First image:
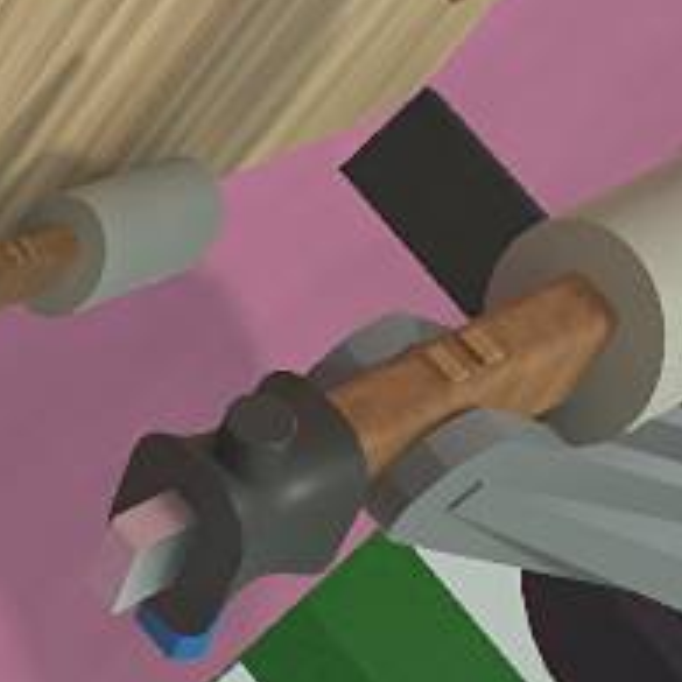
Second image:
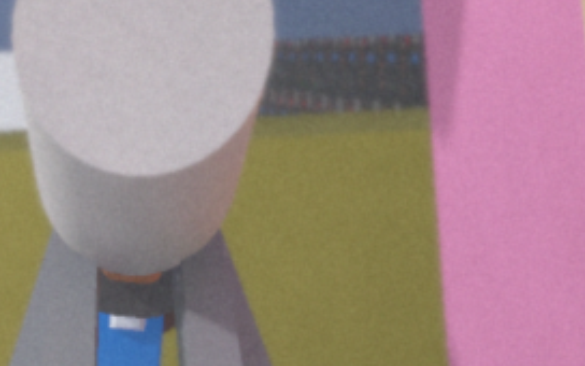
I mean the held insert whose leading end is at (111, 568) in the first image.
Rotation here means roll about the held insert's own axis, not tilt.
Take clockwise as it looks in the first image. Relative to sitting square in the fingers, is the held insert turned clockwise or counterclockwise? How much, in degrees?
5 degrees counterclockwise
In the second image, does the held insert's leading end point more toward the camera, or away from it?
away
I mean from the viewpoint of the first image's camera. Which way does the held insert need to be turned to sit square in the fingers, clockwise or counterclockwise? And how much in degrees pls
5 degrees clockwise
